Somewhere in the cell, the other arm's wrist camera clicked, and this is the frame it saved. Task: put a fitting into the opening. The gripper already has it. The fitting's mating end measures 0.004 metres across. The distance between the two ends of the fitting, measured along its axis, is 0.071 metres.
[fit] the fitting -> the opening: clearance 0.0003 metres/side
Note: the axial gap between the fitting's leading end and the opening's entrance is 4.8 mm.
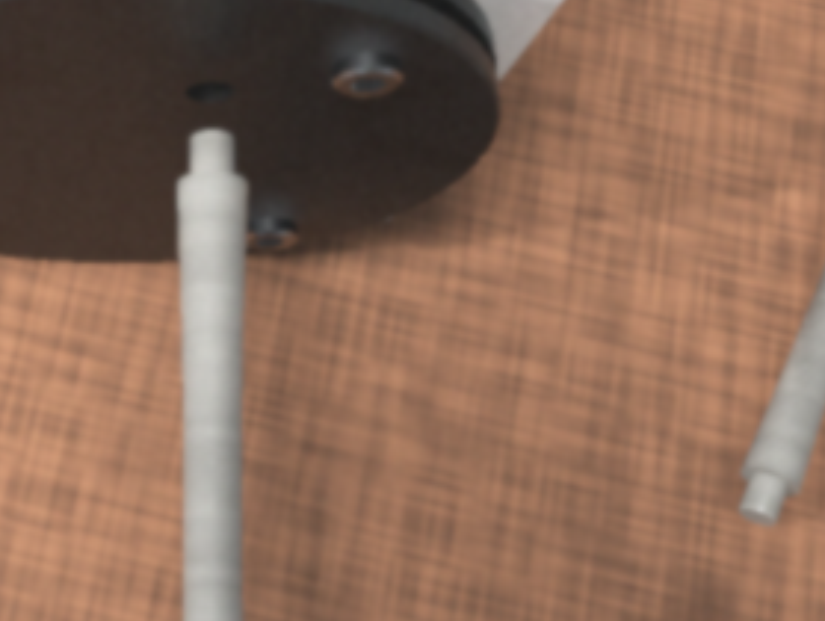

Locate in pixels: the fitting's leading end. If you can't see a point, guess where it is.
(212,138)
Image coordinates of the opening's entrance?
(210,92)
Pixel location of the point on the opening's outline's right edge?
(235,90)
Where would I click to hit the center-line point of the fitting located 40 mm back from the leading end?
(213,577)
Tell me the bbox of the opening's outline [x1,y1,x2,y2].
[185, 81, 234, 102]
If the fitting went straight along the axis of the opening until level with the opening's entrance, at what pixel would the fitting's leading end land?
(210,91)
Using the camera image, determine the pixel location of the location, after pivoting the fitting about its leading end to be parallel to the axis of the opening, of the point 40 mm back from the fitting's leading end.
(232,580)
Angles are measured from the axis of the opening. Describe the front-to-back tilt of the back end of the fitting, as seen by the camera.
Leaning toward the camera
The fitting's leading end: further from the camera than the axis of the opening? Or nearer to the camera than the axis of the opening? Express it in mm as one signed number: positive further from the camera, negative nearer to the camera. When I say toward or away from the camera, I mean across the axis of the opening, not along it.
-0.1
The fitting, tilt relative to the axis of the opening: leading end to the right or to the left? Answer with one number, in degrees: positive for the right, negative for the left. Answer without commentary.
2
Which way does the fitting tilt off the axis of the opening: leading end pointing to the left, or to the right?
right
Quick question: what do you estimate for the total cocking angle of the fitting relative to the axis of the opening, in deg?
3 degrees
